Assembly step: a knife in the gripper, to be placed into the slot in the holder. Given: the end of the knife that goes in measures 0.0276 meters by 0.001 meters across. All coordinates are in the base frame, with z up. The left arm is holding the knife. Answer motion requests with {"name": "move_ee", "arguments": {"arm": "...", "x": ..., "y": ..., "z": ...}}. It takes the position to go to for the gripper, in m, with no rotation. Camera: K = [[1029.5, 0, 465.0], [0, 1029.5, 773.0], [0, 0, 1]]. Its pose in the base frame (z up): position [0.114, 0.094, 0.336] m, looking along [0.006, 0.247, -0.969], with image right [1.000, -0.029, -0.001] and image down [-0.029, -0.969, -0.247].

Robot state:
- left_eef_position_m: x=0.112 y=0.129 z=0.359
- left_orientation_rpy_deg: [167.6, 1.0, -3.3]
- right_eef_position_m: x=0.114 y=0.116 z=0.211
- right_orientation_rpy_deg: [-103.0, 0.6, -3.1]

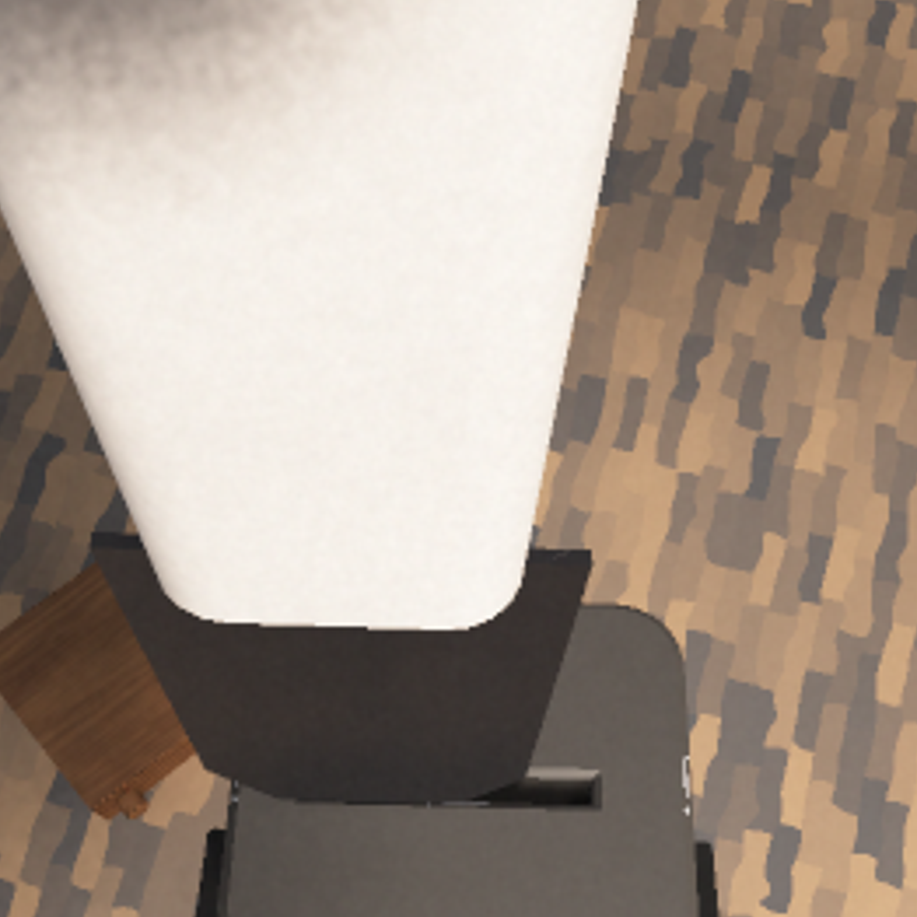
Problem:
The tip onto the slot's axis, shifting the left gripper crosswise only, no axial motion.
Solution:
{"name": "move_ee", "arguments": {"arm": "left", "x": 0.119, "y": 0.132, "z": 0.359}}
